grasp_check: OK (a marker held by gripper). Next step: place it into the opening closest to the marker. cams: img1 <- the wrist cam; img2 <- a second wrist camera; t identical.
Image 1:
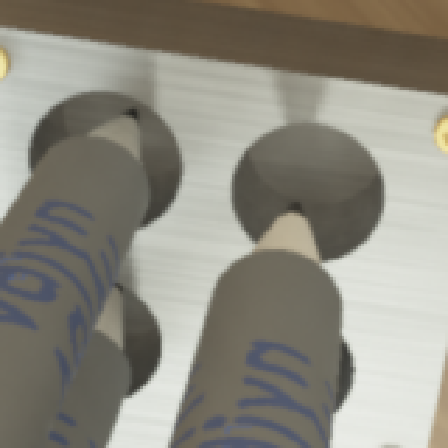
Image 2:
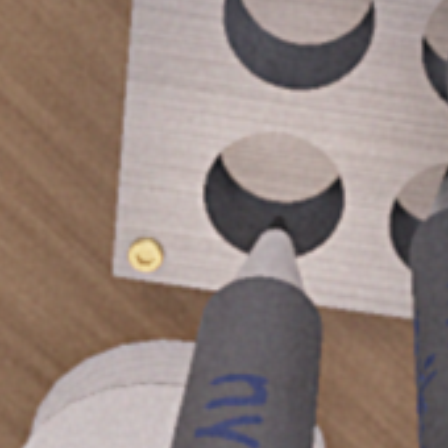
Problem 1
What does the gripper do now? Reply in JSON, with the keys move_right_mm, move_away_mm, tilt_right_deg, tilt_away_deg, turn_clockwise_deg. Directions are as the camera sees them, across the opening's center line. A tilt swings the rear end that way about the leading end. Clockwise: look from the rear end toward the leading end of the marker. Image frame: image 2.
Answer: {"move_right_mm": -1.5, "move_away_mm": -0.6, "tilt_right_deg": 0, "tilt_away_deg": -1, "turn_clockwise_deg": 0}
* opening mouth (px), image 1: (307,195)
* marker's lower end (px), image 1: (296,206)
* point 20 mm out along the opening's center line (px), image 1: (298,252)
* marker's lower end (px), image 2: (279,220)
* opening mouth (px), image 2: (274,198)
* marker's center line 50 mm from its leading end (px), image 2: (249,405)
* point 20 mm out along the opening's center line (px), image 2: (263,256)
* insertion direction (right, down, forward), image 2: [0.03, -0.45, 0.89]
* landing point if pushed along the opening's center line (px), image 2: (282,202)
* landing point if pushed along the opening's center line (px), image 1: (299,189)
